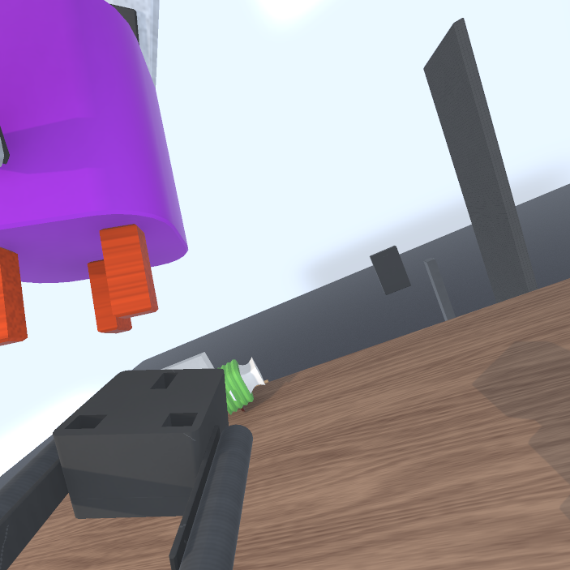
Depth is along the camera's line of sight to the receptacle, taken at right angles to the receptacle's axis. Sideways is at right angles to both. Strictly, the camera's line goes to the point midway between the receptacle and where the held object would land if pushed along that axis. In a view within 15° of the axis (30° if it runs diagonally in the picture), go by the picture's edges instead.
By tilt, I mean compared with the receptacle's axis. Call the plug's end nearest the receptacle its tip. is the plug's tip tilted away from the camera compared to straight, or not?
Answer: no
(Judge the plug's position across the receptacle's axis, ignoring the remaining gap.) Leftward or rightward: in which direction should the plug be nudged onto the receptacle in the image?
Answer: Rightward
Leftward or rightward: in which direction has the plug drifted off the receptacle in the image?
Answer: Leftward
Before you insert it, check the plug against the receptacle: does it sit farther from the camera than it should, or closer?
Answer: Closer
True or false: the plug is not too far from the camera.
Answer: True
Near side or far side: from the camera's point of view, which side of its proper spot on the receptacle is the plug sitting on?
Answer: Near side
